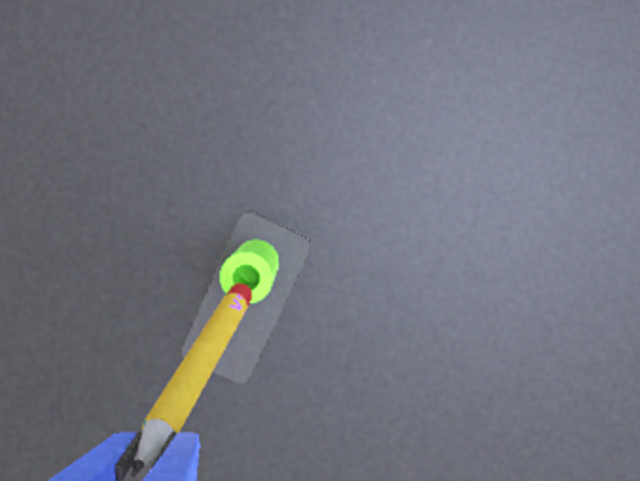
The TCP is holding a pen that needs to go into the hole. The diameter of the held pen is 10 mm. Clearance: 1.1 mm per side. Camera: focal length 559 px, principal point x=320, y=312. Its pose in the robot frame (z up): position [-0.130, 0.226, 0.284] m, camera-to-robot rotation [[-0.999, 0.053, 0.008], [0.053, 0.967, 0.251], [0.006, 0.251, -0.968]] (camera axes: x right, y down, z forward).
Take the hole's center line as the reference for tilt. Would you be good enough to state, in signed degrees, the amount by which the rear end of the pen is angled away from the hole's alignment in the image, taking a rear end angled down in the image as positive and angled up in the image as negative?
+15°
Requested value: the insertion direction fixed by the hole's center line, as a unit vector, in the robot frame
[0.00, 0.00, -1.00]
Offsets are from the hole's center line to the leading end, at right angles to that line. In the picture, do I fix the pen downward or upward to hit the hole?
Fix it upward in the picture.
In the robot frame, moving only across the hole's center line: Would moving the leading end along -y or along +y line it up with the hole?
-y
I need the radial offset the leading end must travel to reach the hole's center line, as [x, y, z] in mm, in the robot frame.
[-0.2, -2.9, 0.0]
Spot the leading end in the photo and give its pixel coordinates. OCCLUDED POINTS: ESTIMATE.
x=241, y=293
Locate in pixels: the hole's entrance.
x=246, y=278
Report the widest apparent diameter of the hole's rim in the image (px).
28
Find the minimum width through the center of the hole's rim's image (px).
27
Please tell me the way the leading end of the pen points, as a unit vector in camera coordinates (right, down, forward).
[0.15, -0.49, 0.86]
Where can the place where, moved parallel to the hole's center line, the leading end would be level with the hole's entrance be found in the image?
x=246, y=284
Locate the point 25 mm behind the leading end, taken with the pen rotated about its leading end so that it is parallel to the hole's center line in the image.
x=232, y=308
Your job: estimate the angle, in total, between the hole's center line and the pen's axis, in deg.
18
